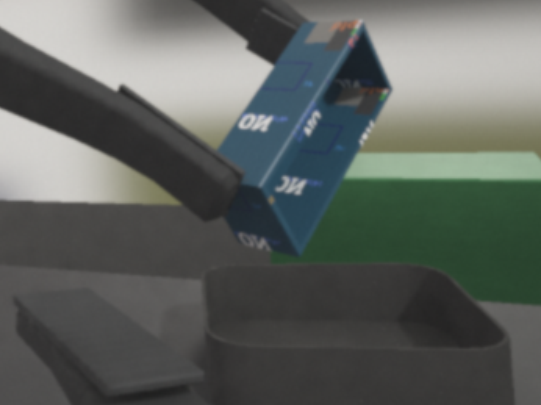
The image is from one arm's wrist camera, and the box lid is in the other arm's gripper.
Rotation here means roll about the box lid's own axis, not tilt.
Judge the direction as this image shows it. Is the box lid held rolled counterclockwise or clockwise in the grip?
Counterclockwise
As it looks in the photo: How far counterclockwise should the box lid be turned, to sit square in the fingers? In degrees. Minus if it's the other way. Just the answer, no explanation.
-21
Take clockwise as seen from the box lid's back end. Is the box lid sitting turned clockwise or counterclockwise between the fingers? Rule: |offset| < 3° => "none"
Clockwise
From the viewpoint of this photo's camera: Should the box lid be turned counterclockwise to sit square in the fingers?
No
